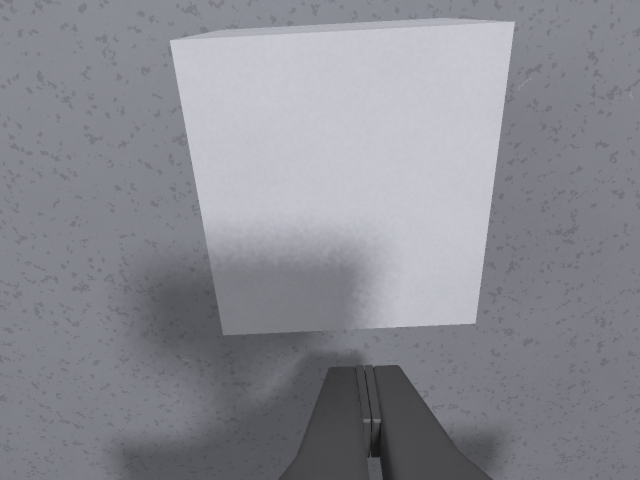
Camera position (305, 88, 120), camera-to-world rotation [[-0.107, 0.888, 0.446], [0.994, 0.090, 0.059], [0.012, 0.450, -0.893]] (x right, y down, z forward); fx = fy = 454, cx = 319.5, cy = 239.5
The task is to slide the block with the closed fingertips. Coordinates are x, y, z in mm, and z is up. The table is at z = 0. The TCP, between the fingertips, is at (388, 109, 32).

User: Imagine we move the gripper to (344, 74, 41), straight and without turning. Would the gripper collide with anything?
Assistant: Yes
